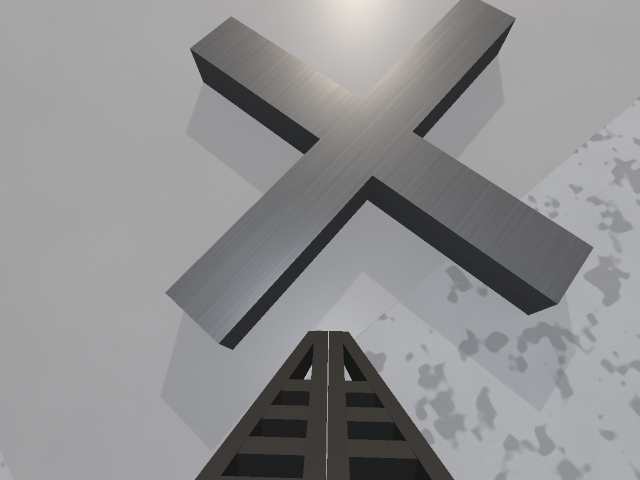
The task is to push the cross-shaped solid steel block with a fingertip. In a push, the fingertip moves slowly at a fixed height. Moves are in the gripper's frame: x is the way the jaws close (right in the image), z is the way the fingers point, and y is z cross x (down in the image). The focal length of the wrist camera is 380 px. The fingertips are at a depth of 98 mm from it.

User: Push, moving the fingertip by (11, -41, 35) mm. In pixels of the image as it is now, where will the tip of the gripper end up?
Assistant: (366, 161)

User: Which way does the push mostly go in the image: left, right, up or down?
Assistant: up

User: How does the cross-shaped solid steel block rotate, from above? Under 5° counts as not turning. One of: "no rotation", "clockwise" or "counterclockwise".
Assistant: no rotation
